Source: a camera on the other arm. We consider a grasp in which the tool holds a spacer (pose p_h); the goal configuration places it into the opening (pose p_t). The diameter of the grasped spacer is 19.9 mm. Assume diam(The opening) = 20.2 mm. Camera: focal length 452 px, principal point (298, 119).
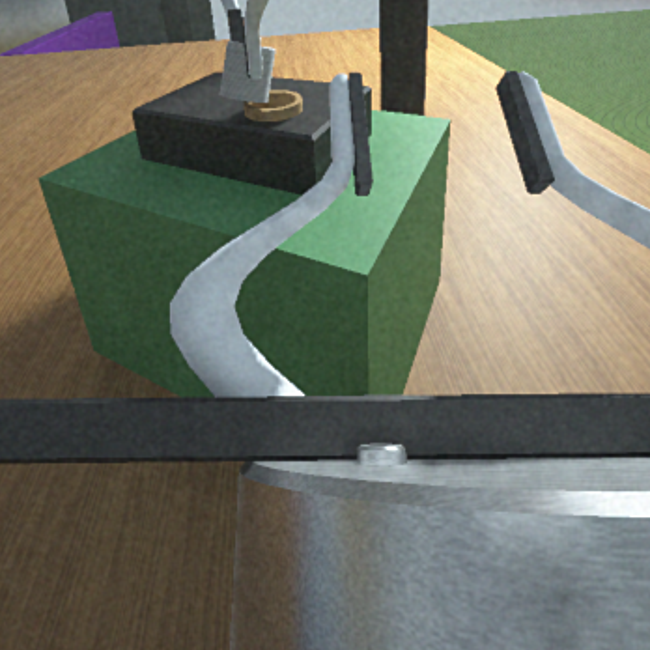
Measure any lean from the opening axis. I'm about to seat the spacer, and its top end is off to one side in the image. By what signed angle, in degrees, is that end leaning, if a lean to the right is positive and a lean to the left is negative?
15°
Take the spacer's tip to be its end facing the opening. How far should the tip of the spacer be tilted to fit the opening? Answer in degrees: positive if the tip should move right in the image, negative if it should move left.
+15°
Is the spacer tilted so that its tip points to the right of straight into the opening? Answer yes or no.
no
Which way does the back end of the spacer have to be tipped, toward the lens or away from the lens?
Toward the lens
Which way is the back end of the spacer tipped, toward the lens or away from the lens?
Away from the lens
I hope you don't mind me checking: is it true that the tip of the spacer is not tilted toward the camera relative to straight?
No
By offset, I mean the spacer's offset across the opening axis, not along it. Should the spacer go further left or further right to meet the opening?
right
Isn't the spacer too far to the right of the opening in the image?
No
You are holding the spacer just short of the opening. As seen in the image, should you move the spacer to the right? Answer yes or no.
Yes
